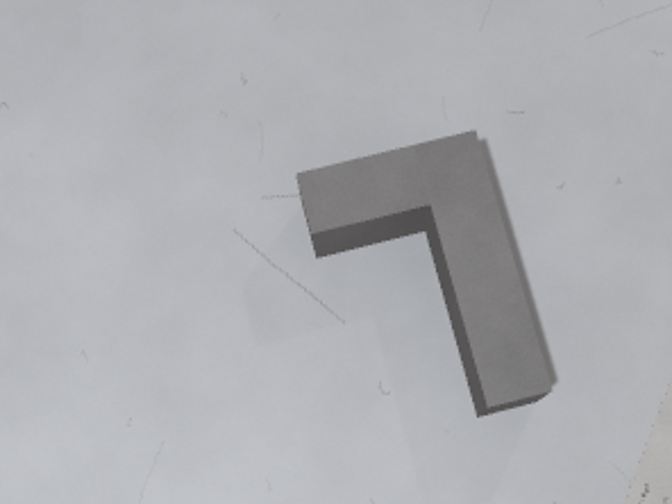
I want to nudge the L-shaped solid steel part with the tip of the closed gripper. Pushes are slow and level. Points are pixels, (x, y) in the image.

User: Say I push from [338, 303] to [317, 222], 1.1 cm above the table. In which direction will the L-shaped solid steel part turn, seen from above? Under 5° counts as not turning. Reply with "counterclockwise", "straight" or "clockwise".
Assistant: clockwise
